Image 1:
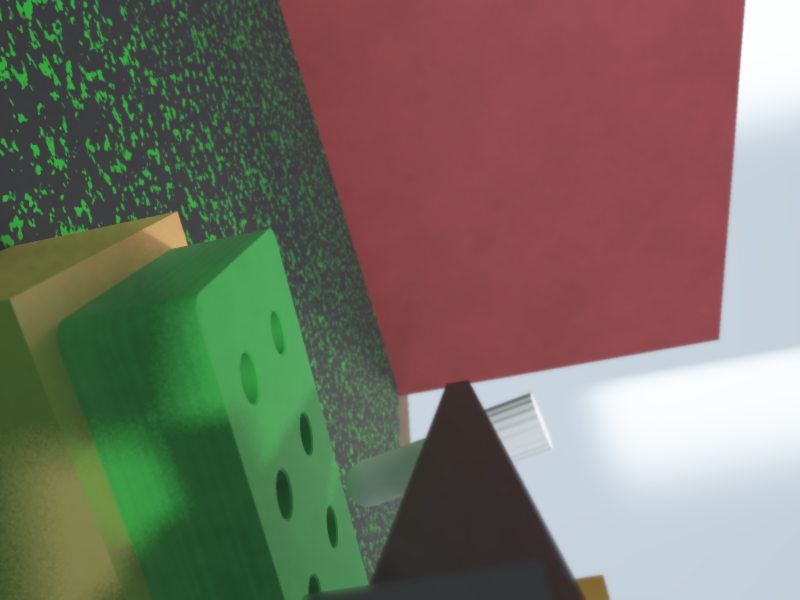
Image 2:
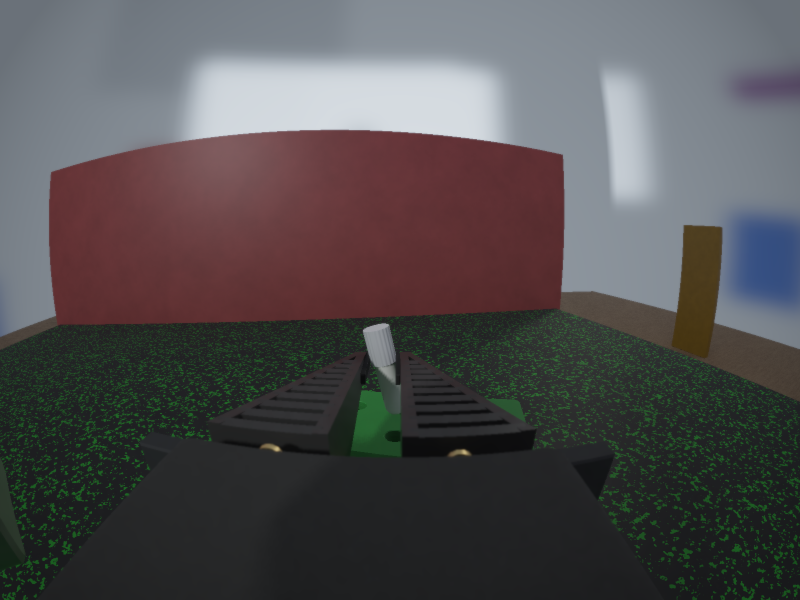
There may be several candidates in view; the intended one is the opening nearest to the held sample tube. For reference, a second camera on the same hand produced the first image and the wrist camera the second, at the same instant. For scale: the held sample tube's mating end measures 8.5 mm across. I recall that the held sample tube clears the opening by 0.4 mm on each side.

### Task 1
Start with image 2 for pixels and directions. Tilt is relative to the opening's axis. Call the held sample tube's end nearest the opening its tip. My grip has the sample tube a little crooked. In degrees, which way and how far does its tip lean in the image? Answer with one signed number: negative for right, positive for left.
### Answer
-12°
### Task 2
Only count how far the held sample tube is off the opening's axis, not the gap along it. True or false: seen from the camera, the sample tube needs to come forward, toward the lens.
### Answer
False
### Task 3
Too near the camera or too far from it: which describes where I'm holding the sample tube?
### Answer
Too near the camera.
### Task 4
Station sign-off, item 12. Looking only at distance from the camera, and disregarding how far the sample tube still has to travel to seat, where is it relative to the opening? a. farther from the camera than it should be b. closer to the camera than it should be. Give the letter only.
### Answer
b
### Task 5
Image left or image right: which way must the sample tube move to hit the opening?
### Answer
Image left
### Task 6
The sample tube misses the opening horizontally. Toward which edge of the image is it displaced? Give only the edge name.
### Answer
right
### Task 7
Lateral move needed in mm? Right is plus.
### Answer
-0.9 mm
